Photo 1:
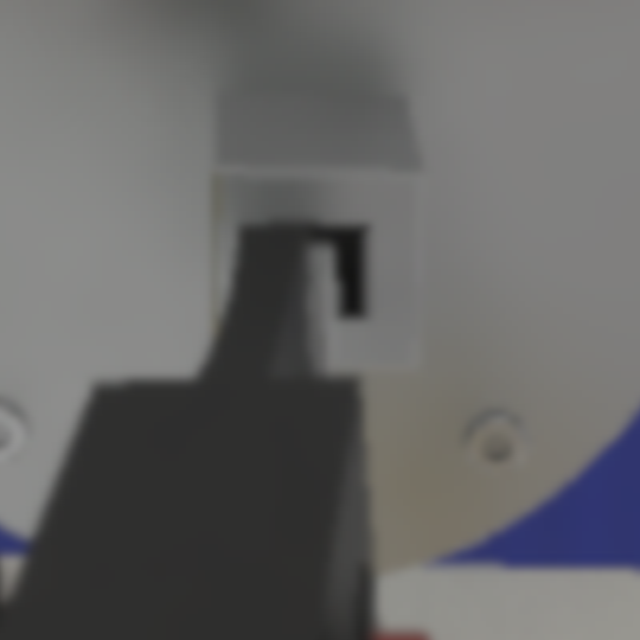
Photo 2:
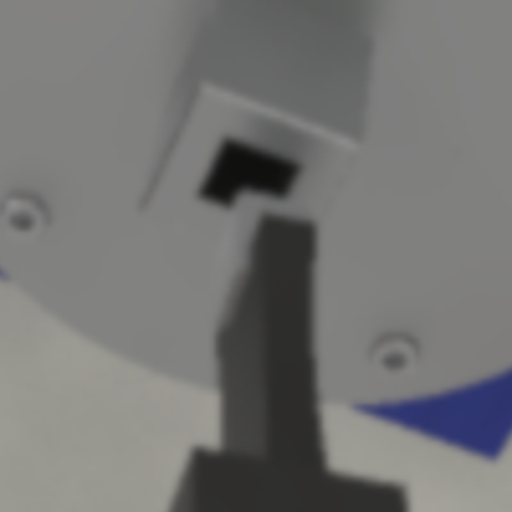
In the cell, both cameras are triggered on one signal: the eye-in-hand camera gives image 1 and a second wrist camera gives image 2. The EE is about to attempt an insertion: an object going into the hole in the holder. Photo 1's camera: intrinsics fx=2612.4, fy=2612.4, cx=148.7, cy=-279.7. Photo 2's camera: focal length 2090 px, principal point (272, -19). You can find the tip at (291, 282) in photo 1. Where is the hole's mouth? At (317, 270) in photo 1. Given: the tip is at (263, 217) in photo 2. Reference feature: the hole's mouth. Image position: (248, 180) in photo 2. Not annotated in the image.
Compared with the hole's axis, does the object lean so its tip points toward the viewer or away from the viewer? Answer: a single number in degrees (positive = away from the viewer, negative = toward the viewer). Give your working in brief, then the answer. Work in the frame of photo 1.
If it were straight, the object would be seen about 23° from end-on
It's seen about 22° from end-on
Its tail end leans 23 - 22 = 1° toward the viewer, so its tip points away from the viewer
Answer: 1
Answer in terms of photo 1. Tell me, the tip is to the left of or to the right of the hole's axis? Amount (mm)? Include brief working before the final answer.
Tip at (291, 282), hole at (317, 270)
Gap along the axis ≈ 4.0 mm
Pushed straight in, it lands at (290, 263)
Its miss has a component of 26.4 px to the left
Scale that way ≈ 12.19 px/mm
Offset = 26.4 / 12.19 = 2.2 mm
Answer: left, 2.2 mm
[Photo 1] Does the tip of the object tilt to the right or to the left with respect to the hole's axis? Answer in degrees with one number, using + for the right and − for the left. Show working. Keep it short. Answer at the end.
Tip at (291, 282)
50 mm back along its center line: (218, 582)
If it were straight, that would be at (318, 598)
The difference has a component of 98.1 px to the left
At about 16.16 px/mm, that's 98.1 / 16.16 = 6.1 mm
Its tail end leans asin(6.1 / 50) = 7° that way, so its tip points to the right
Answer: 7
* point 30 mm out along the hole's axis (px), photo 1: (335, 434)
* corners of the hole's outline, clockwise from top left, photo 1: (267, 221), (369, 223), (366, 319), (265, 317)
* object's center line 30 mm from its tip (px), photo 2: (268, 450)
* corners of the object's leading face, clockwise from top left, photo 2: (245, 192), (297, 203), (282, 243), (230, 232)
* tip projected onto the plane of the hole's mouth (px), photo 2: (267, 193)
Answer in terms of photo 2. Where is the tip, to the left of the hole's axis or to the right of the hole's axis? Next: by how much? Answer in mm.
right, 2.0 mm
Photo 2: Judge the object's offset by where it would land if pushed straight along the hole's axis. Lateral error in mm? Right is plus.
2.0 mm
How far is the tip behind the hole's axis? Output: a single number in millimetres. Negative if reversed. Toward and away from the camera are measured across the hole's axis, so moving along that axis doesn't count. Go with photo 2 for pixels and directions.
1.1
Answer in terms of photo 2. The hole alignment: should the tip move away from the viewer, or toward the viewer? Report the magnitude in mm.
toward, 1.1 mm
